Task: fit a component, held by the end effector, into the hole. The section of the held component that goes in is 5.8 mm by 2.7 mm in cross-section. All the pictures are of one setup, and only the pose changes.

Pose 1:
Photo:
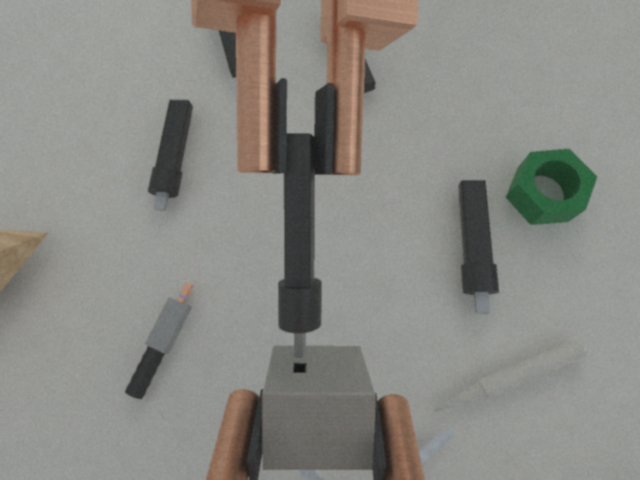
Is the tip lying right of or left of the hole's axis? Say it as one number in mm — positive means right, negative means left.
0.0

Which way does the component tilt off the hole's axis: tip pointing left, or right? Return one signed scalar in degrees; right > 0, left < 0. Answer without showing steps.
+1
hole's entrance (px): (299, 367)
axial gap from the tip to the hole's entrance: 4.4 mm

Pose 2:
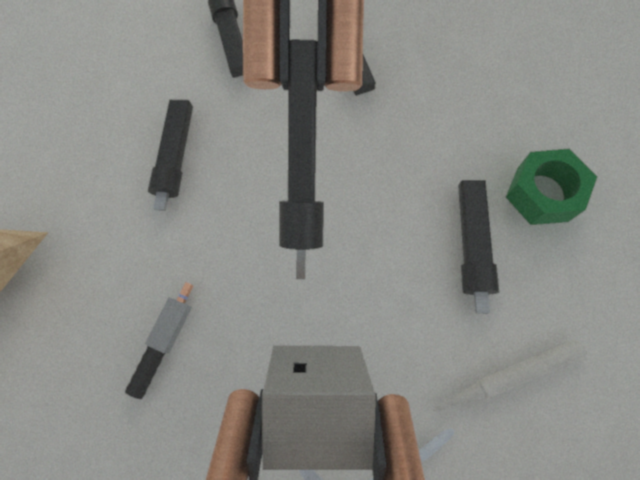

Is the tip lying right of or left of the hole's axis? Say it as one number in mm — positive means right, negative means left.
0.0

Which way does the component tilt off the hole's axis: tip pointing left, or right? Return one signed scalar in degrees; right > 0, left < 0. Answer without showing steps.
0
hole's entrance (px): (299, 367)
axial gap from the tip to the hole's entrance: 28.5 mm

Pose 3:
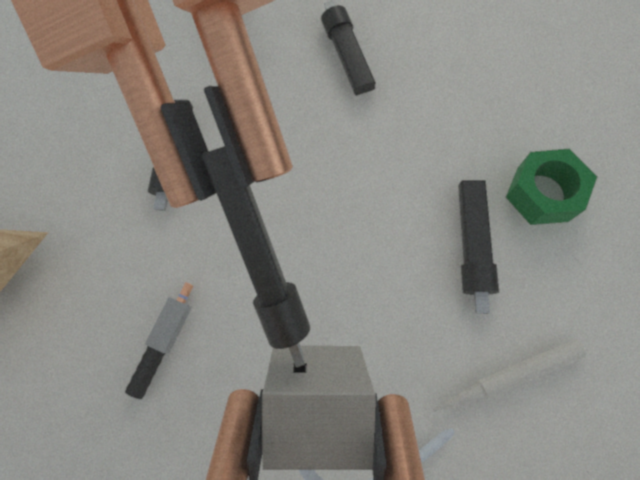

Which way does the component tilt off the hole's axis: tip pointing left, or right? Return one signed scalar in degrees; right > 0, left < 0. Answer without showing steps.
+19
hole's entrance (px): (299, 367)
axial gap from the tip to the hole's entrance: 3.7 mm

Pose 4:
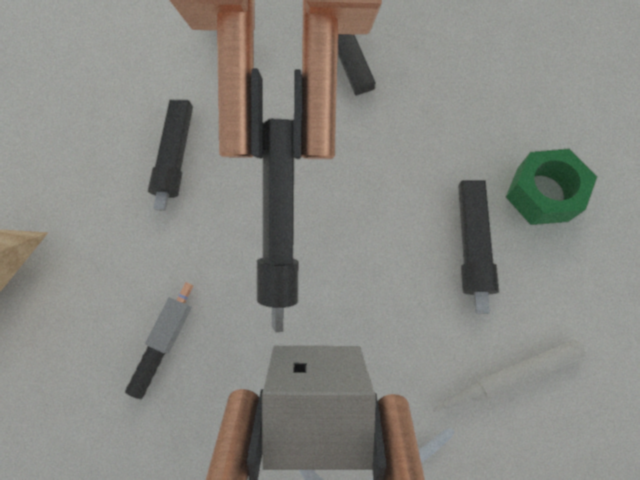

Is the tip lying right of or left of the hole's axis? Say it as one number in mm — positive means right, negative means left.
-7.2

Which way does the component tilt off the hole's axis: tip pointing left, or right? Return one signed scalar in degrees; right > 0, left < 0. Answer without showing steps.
0
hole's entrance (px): (299, 367)
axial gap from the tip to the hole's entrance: 9.3 mm

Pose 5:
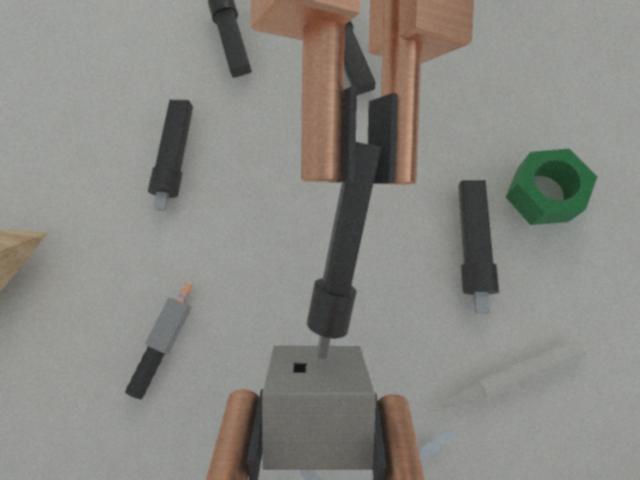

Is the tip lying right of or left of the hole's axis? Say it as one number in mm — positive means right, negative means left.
+6.6

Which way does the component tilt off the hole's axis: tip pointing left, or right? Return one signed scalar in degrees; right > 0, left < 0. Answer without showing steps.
-10
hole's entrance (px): (299, 367)
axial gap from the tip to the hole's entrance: 3.3 mm

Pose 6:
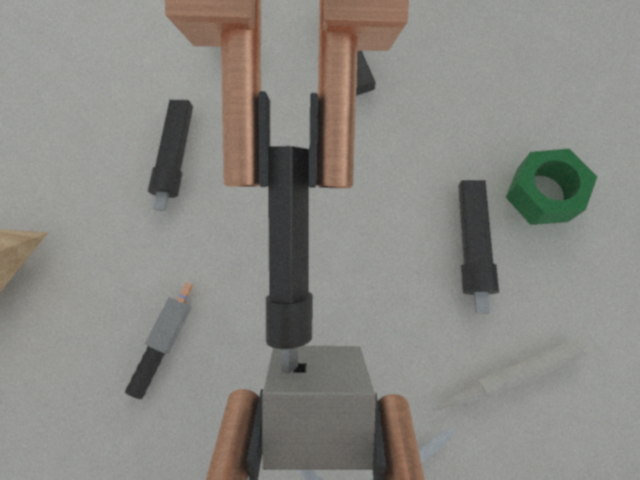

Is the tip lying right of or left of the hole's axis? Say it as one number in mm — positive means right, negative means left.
-3.1

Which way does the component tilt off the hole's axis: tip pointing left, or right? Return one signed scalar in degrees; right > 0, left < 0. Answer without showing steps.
+1
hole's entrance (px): (299, 367)
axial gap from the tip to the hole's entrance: 0.7 mm
